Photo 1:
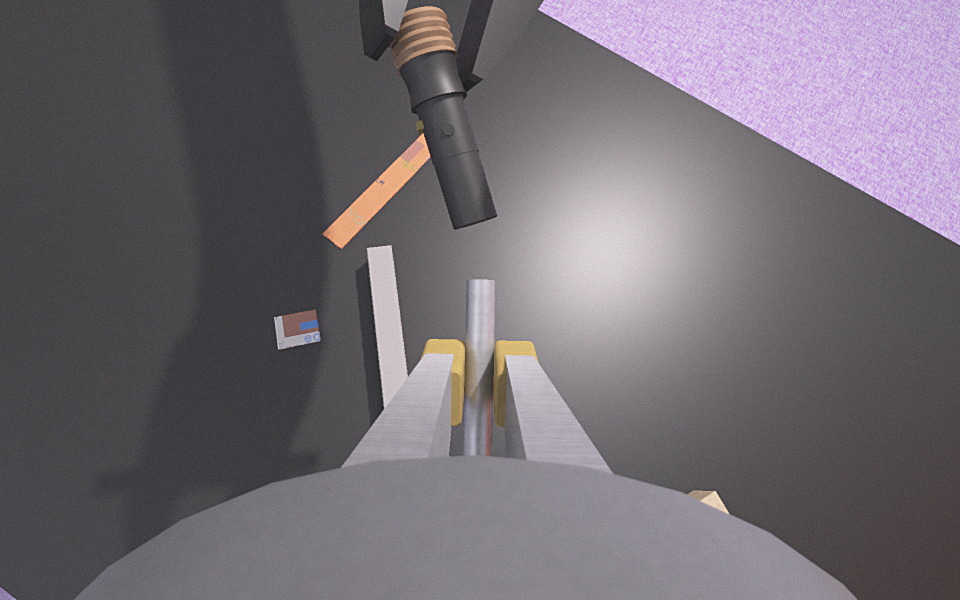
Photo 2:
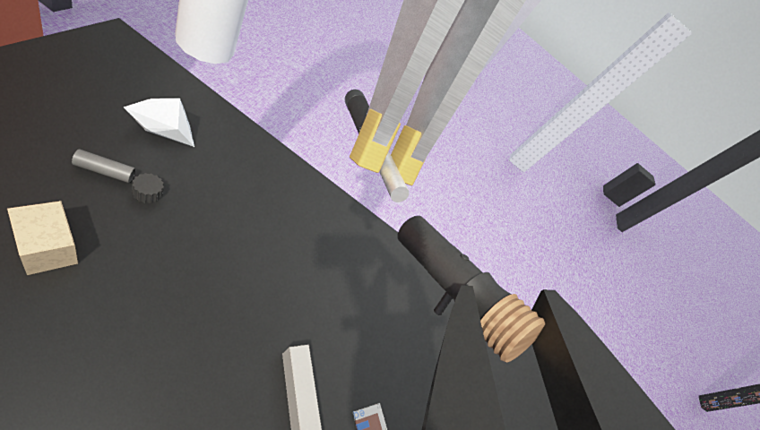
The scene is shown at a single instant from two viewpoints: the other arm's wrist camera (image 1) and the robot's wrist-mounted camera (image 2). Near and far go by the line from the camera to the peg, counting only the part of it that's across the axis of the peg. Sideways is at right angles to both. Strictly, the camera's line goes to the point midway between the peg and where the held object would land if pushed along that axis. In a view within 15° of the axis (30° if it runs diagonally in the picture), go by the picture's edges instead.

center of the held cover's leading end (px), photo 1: (475, 223)
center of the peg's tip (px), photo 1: (481, 280)
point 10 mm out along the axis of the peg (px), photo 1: (482, 243)
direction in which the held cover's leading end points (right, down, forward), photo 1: [0.29, 0.95, 0.10]
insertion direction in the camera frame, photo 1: [-0.02, 1.00, -0.03]
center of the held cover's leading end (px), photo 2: (410, 228)
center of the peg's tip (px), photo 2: (399, 194)
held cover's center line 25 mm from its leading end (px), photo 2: (455, 273)
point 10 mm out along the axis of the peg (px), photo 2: (407, 210)
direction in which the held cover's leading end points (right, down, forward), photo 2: [-0.55, -0.58, 0.60]
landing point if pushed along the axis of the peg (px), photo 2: (398, 203)
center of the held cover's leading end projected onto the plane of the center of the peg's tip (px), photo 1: (474, 281)
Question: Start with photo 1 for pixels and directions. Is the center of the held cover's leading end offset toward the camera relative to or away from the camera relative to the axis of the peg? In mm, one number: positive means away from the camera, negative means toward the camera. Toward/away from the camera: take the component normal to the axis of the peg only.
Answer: +3.8
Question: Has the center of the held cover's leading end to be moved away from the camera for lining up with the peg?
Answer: no
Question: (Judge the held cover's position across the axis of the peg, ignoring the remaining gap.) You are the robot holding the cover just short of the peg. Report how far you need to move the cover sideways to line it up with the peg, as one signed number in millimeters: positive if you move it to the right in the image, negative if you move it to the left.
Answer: +1.8 mm
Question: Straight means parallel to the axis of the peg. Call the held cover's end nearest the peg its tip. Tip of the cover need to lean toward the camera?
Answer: Yes
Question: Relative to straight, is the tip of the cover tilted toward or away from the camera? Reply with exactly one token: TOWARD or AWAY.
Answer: AWAY
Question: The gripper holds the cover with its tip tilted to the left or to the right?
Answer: The tip is tilted to the right.
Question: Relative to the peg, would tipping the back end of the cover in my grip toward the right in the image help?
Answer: Yes
